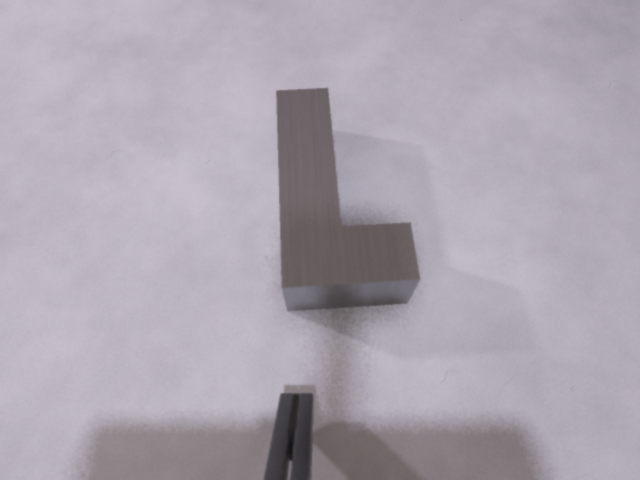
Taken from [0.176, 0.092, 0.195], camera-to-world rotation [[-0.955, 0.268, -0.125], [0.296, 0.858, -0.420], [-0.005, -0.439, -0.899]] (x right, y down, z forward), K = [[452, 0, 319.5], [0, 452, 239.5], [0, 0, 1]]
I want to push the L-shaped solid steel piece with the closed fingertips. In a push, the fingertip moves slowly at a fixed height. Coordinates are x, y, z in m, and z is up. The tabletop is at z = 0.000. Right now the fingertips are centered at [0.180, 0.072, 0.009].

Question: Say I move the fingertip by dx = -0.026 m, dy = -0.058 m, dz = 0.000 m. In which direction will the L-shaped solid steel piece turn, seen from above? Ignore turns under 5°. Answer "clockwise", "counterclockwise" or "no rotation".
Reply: no rotation

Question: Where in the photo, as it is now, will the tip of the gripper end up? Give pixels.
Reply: [317, 258]

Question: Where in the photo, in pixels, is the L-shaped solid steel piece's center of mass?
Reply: [322, 209]

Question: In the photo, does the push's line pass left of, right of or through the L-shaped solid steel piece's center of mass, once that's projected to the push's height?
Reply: Through it

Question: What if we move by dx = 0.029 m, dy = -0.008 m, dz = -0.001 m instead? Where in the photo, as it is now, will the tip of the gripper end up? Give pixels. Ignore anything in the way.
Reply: [220, 409]

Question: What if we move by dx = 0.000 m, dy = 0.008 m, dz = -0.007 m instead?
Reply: [303, 429]

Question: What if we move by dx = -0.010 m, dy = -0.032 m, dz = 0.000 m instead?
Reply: [299, 321]

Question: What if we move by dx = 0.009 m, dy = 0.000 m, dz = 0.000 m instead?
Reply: [274, 414]

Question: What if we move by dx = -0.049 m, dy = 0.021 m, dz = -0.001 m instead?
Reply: [434, 421]
